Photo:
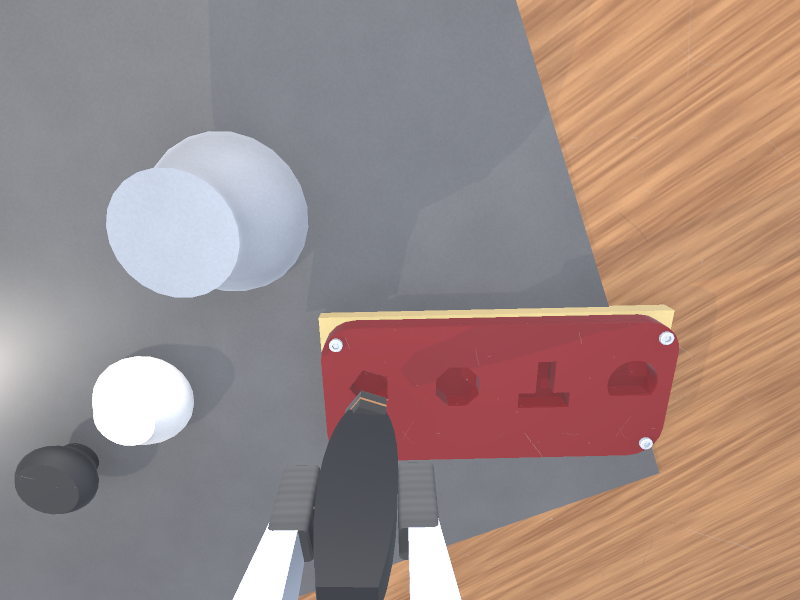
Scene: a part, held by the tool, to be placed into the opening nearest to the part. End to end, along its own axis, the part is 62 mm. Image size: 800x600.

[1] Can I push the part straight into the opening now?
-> Not yet. Turn the part 3° anticlockwise, as seen from its back end. Then guide it straight in.
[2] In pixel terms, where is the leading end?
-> (368, 408)
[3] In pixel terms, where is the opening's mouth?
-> (370, 388)
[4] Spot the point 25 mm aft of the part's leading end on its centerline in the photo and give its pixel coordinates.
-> (362, 461)
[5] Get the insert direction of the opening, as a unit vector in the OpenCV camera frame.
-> [-0.01, -0.32, 0.95]
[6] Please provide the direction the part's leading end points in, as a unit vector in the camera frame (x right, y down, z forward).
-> [-0.01, -0.32, 0.95]
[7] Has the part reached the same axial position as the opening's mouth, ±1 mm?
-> no
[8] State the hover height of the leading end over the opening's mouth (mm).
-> 12
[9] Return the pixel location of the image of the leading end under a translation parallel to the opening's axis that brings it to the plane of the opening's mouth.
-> (370, 389)
